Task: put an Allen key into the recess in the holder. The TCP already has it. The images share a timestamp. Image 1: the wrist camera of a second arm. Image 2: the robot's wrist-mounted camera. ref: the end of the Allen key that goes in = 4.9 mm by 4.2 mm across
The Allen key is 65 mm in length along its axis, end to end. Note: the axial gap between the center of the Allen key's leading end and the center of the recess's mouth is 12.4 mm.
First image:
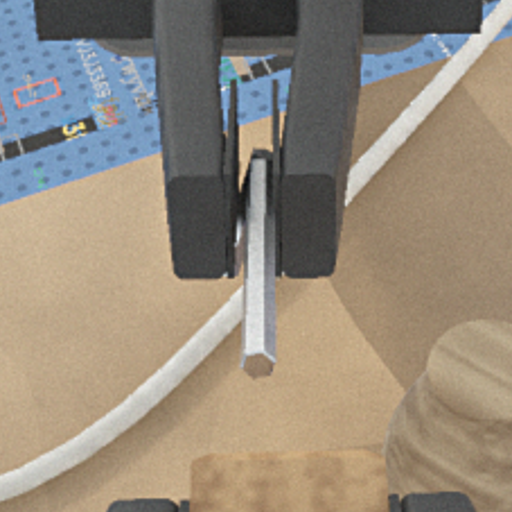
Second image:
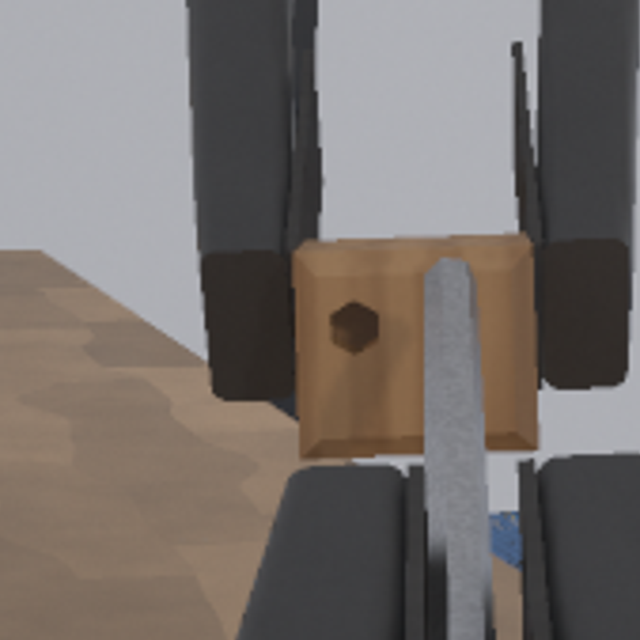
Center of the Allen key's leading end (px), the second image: [450, 278]
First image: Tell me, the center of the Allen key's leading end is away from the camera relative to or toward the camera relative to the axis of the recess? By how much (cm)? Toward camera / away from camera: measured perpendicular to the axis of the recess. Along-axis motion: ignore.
0.56 cm toward
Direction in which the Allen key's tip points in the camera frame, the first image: [0.00, 0.45, -0.89]
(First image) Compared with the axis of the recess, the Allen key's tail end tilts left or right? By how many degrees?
0 deg
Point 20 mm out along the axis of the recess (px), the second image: [344, 351]
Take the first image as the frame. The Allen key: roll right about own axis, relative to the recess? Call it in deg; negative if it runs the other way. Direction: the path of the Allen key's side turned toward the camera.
18
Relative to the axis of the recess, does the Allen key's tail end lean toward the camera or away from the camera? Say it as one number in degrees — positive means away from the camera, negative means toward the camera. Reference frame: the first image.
23
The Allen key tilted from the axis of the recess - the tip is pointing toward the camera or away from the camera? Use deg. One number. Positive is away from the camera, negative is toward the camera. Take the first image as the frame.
-23
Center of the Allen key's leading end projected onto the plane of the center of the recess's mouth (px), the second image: [450, 267]
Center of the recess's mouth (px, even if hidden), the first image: [334, 470]
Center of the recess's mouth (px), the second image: [354, 327]
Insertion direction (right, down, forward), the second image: [-0.01, 0.05, 1.00]
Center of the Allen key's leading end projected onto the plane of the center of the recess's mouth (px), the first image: [258, 450]
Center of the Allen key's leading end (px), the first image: [258, 365]
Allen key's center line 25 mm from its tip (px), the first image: [259, 271]
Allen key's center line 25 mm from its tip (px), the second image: [454, 424]
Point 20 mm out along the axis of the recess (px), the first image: [327, 339]
